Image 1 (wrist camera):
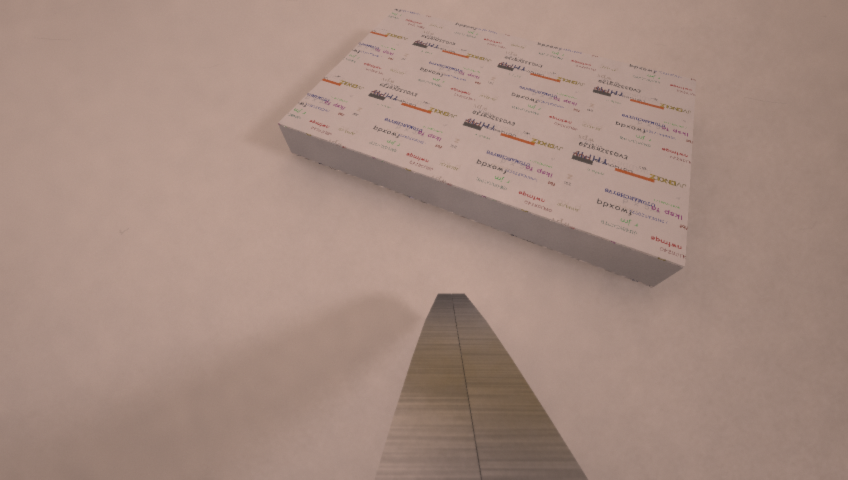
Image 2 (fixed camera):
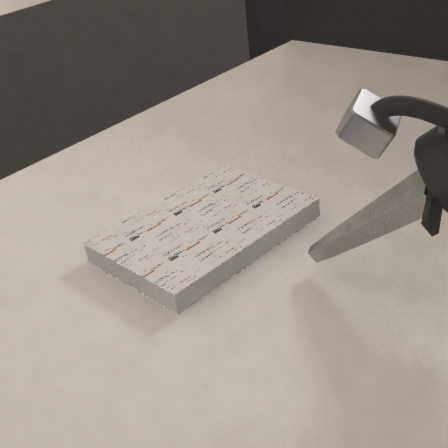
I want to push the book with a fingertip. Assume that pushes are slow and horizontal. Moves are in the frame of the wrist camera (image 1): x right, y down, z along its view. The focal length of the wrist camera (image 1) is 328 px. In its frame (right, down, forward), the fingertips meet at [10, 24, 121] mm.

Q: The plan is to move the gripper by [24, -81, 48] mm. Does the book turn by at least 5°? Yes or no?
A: No

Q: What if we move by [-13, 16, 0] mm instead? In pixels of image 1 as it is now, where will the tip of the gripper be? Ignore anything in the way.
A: [414, 348]
